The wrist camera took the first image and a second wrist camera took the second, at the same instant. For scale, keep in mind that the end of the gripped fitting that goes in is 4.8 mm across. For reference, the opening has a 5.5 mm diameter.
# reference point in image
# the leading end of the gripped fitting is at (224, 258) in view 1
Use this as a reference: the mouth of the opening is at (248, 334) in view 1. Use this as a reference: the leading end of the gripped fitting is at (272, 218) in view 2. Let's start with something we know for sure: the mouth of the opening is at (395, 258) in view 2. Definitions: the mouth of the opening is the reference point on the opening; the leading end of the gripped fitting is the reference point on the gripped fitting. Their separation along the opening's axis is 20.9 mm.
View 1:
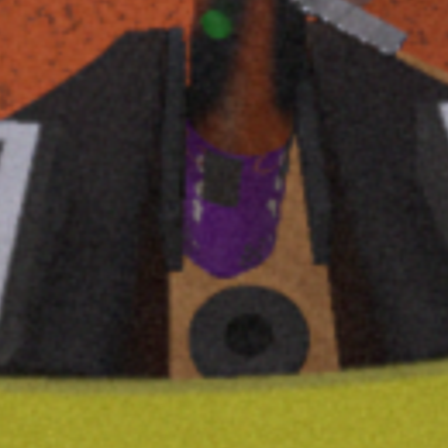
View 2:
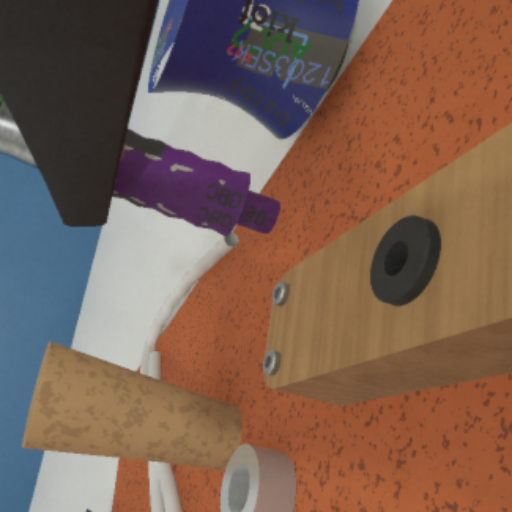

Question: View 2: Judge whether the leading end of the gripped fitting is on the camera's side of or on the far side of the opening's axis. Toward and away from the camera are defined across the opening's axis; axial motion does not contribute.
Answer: camera's side
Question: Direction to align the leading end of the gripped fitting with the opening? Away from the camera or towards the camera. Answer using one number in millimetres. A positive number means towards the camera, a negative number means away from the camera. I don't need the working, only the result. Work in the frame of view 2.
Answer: -1.9
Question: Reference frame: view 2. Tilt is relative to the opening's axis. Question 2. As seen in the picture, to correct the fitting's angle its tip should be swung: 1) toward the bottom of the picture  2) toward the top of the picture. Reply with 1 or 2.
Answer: 2
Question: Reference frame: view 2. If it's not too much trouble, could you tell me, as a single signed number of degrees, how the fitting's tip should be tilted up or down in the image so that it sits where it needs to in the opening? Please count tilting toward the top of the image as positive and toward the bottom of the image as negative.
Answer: +2°
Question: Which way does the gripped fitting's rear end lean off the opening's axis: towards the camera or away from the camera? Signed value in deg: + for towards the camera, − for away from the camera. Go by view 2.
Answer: -5
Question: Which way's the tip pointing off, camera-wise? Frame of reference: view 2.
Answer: Toward the camera.
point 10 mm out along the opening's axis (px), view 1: (245, 297)
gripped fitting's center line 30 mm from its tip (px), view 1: (243, 68)
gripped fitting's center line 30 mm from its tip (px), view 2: (61, 142)
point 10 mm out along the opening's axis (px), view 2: (336, 239)
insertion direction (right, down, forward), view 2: [0.94, 0.25, 0.22]
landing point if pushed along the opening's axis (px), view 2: (403, 259)
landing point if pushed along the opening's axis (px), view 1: (232, 341)
